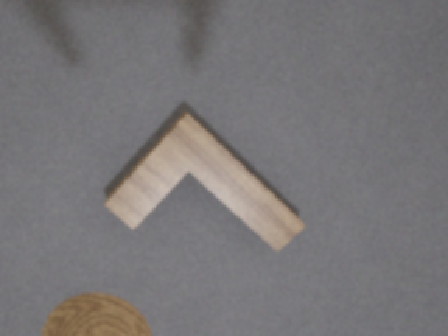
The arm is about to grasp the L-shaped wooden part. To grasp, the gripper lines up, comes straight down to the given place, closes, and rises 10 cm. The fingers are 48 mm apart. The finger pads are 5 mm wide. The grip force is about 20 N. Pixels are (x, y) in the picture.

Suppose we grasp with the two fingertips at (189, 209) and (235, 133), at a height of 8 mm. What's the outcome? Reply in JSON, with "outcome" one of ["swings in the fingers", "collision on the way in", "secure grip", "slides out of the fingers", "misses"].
{"outcome": "secure grip"}
